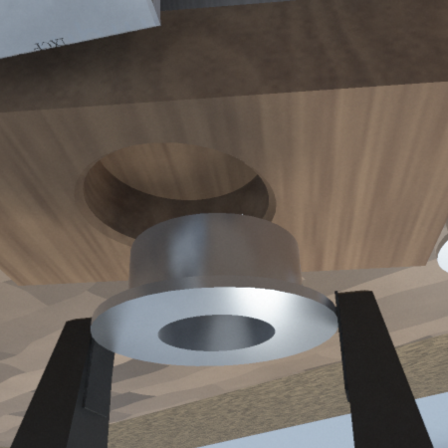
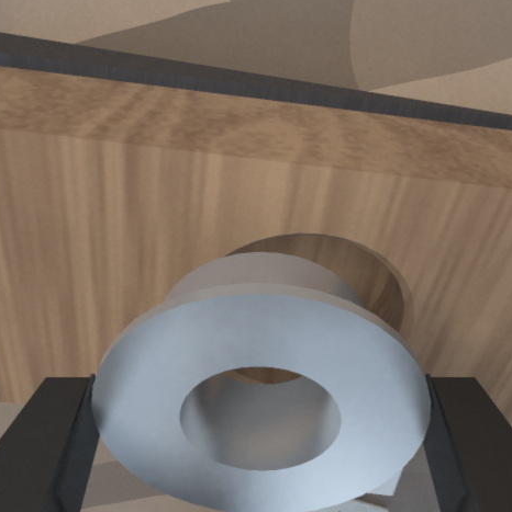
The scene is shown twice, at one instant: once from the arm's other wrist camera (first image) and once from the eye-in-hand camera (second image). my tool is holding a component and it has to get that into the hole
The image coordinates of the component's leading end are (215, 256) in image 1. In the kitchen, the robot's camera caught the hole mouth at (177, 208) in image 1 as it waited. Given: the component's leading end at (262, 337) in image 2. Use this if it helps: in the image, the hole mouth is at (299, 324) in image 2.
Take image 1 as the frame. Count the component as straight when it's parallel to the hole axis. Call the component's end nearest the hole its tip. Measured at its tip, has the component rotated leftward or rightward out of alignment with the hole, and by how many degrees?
Leftward, 2.1°
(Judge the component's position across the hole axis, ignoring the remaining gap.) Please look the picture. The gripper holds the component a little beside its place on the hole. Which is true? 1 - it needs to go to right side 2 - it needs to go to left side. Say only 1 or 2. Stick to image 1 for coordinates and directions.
2
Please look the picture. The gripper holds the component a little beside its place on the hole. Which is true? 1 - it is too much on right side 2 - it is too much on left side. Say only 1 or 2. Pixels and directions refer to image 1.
1
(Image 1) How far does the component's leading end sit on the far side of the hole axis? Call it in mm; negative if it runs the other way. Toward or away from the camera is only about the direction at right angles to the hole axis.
3.5
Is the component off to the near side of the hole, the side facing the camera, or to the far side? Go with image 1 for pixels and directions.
far
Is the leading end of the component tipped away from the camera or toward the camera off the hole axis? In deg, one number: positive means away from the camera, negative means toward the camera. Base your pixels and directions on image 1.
-1.7
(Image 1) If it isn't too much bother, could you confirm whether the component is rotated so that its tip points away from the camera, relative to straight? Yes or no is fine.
No
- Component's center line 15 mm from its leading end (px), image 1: (216, 325)
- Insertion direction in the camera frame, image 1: [-0.02, -0.86, 0.50]
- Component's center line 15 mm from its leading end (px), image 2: (260, 412)
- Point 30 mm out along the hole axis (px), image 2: (311, 477)
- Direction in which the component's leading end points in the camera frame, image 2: [0.02, -0.57, 0.82]
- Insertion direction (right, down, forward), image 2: [0.00, -0.61, 0.80]
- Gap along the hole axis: 9.0 mm
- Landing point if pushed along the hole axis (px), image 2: (262, 300)
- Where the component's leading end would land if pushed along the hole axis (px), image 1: (216, 219)
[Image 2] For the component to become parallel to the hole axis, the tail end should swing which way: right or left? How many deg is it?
Right, 1.3°
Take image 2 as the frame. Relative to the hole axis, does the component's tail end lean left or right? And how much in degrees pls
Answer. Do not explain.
Left, 1.3°
